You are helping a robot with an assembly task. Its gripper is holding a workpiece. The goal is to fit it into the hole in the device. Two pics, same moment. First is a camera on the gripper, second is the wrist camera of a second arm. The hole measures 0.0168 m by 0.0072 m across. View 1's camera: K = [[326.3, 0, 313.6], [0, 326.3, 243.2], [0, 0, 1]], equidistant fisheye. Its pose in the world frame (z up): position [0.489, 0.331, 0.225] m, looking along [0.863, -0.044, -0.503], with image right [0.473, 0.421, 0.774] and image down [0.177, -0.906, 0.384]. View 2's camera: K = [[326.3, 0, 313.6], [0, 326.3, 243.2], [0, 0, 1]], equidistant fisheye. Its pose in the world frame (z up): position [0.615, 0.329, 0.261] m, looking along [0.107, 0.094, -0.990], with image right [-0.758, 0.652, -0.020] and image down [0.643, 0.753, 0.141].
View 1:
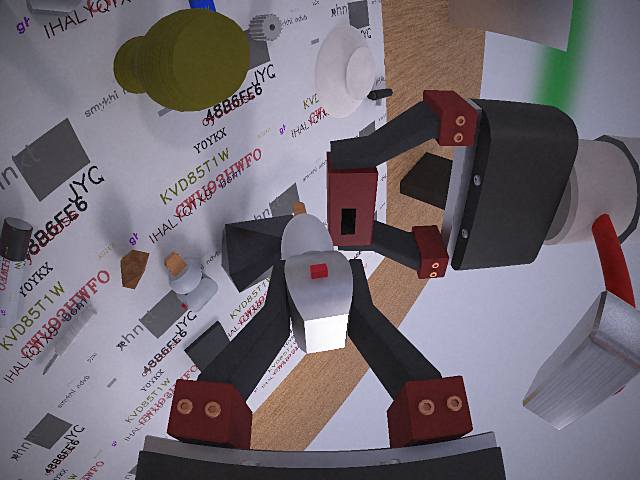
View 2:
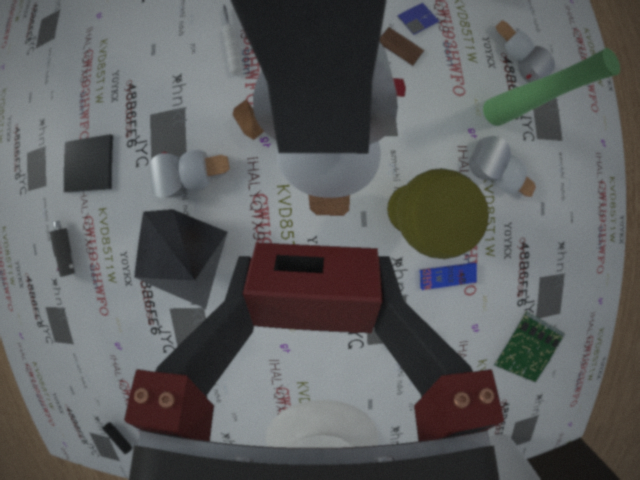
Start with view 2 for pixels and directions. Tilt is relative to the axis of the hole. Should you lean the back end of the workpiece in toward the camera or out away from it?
away
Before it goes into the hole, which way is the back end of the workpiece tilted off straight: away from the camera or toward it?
The back end is tilted 9° toward the camera.
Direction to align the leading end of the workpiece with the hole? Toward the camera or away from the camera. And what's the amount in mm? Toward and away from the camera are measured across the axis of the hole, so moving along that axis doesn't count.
Toward, 24 mm
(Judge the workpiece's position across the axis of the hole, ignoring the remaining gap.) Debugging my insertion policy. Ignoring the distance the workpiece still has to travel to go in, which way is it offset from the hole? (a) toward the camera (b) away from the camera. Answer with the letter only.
b
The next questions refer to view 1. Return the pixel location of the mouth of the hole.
[348, 222]
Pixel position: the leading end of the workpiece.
[298, 210]
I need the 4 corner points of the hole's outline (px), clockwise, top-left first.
[341, 208], [356, 208], [354, 234], [340, 234]
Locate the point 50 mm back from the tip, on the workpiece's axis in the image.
[316, 295]
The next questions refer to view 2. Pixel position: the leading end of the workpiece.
[329, 212]
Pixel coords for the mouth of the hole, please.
[299, 263]
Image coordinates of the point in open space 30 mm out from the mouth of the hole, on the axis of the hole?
[295, 194]
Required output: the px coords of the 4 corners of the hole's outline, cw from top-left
[276, 254], [324, 257], [323, 273], [273, 270]
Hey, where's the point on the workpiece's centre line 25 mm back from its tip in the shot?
[328, 164]
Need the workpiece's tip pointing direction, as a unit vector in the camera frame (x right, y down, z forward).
[0.05, 0.55, 0.84]
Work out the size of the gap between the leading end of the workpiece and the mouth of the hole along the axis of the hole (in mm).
2 mm
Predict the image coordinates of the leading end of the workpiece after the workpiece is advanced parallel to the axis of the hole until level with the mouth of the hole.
[329, 216]
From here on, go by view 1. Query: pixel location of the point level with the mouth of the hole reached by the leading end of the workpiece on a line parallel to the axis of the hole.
[298, 208]
